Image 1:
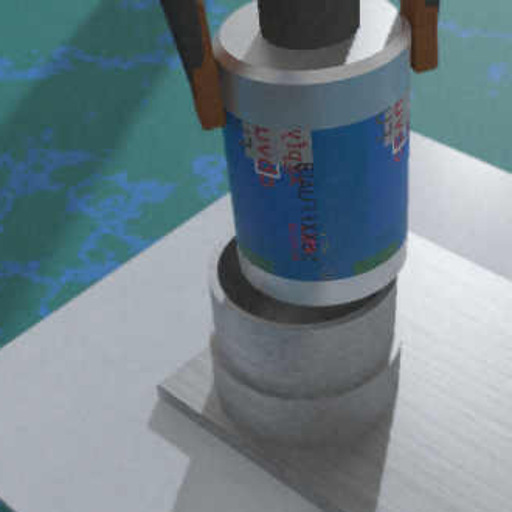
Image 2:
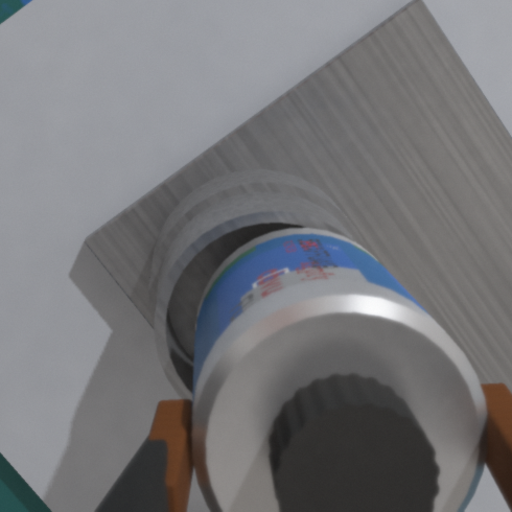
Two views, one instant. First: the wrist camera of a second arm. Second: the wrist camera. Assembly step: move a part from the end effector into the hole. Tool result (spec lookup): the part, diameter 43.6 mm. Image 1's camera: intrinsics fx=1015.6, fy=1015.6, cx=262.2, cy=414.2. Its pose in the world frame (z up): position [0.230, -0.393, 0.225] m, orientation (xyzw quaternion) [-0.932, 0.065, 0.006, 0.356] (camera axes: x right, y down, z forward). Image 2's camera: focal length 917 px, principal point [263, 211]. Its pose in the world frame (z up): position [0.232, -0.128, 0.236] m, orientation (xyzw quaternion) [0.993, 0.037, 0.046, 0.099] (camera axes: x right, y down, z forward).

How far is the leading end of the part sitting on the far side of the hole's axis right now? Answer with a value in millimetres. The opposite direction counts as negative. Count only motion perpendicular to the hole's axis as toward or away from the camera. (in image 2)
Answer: +1.8
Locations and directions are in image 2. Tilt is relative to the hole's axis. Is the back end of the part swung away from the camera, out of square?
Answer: No
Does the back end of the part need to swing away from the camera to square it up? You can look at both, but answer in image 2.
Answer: Yes
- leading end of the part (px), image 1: [323, 257]
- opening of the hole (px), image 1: [302, 265]
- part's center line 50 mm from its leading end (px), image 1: [312, 78]
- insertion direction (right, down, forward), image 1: [0.06, 0.66, 0.75]
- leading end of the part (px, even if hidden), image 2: [299, 328]
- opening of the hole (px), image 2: [272, 326]
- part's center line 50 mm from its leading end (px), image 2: [332, 415]
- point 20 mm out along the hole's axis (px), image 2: [282, 360]
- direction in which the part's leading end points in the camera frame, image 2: [-0.06, -0.15, 0.99]
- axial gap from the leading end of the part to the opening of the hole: 1.3 mm
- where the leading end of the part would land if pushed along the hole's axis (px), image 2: [298, 326]
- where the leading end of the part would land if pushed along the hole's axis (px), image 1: [323, 261]
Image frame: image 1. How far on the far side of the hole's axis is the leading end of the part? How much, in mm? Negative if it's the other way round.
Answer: +1.1
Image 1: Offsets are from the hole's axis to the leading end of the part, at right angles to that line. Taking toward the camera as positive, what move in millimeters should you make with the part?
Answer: 1.1 mm
